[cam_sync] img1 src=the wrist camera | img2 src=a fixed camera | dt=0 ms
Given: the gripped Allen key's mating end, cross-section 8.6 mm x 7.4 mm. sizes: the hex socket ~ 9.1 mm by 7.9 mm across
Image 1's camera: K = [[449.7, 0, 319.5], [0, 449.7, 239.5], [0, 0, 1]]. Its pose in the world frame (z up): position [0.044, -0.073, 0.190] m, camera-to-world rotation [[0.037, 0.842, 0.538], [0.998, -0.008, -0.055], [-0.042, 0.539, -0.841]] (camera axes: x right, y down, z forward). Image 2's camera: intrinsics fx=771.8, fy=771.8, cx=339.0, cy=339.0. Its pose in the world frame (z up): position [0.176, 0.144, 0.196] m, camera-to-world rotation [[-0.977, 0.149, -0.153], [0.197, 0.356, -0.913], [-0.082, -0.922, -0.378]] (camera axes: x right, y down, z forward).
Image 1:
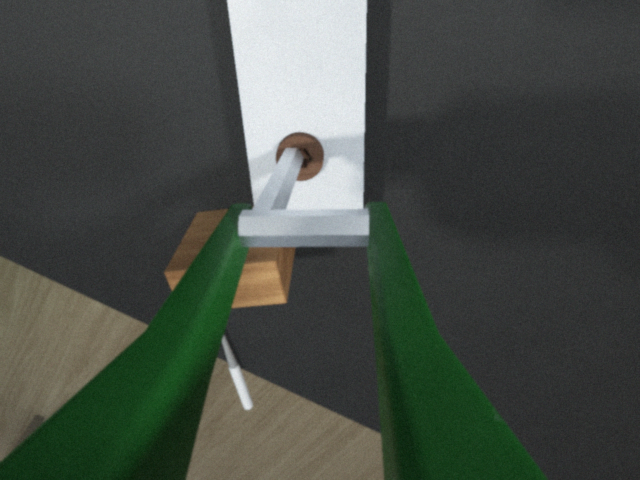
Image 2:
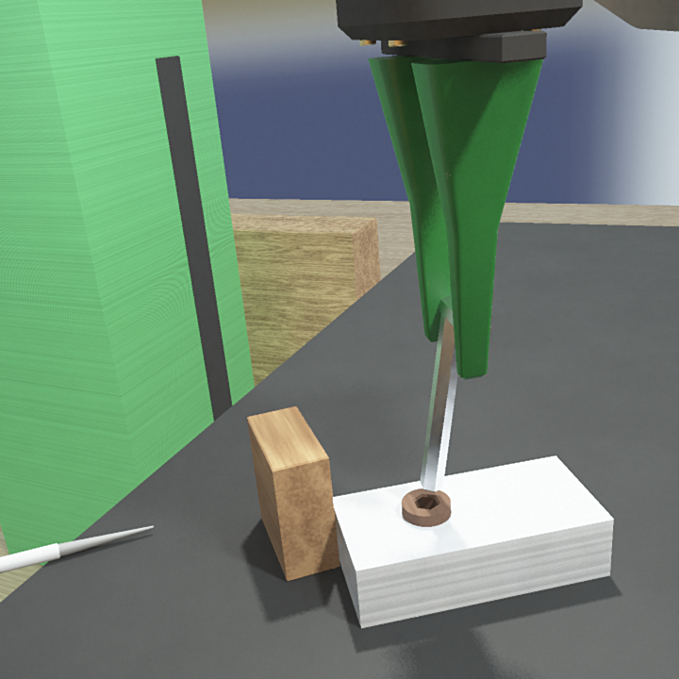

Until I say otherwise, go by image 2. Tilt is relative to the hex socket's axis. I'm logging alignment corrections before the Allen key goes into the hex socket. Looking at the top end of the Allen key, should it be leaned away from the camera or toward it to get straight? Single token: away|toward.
toward

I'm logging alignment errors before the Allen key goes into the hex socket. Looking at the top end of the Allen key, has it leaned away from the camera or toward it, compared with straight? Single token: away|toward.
away

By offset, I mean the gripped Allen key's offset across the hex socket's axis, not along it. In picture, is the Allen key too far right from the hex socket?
Yes

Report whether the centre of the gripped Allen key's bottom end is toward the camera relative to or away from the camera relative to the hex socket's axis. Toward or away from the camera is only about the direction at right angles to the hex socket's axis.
Away

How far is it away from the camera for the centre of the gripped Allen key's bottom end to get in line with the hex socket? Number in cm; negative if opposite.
-0.3

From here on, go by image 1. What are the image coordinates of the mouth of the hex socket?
(299, 159)

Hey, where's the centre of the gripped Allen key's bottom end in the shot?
(292, 157)

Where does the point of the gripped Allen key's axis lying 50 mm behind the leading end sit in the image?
(273, 200)

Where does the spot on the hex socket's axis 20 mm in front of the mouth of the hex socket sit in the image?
(294, 182)

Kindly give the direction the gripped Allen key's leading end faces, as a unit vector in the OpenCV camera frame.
[0.05, -0.40, 0.92]

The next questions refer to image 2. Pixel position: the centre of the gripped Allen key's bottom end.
(431, 486)

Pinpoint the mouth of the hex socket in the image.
(426, 501)

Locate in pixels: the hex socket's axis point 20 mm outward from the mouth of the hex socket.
(423, 454)

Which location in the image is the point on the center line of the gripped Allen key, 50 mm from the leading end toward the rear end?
(447, 362)

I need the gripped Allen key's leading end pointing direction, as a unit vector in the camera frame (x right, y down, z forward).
[-0.07, 0.93, 0.35]

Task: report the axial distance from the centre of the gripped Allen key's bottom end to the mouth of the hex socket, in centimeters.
0.5 cm

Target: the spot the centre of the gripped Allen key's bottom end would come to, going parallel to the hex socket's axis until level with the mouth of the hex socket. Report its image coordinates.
(431, 497)

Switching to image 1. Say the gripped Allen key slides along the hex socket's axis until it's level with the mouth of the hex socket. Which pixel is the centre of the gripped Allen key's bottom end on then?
(293, 152)

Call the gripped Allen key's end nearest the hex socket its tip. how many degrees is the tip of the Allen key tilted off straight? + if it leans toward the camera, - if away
-9°

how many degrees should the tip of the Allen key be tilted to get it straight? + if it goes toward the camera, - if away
+9°
